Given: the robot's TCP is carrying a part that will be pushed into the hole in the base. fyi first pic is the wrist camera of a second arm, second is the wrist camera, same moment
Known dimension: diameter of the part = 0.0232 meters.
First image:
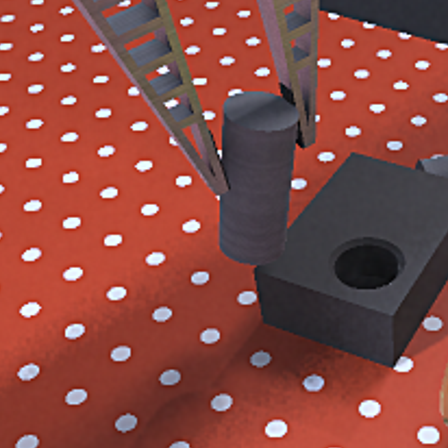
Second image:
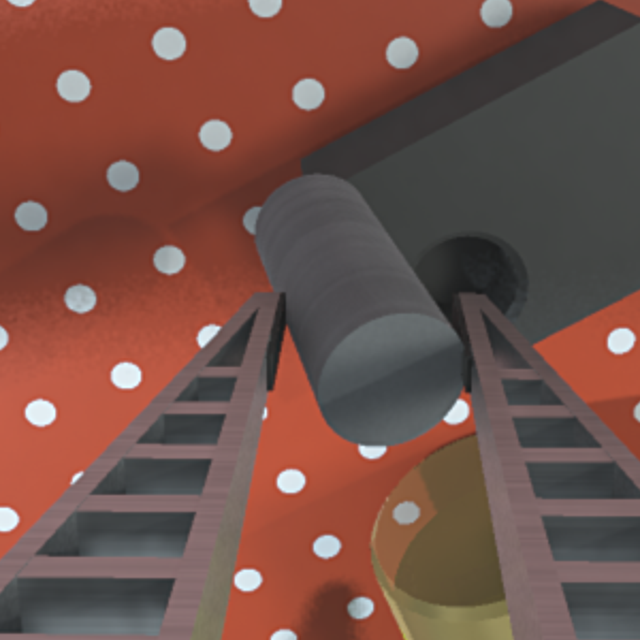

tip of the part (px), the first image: [251, 243]
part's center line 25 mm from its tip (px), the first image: [256, 184]
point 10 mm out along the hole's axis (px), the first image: [365, 241]
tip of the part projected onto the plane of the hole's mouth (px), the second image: [309, 205]
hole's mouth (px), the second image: [465, 290]
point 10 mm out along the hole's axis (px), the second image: [475, 311]
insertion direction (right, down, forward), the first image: [0.01, 0.65, 0.76]

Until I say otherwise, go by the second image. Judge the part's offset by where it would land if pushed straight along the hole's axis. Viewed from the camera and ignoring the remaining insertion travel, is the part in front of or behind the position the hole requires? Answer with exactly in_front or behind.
in_front

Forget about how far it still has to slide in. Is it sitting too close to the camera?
Yes
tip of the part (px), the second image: [312, 228]

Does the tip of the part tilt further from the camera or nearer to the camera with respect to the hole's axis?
nearer

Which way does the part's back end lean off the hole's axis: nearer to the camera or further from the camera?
further
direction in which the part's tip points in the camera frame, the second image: [-0.28, -0.36, 0.89]
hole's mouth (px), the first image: [366, 262]
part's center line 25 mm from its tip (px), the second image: [345, 290]

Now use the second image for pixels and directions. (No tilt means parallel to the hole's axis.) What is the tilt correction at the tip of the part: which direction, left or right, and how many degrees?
Right, 9°

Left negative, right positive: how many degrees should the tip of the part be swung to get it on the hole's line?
9°
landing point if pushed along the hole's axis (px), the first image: [256, 270]
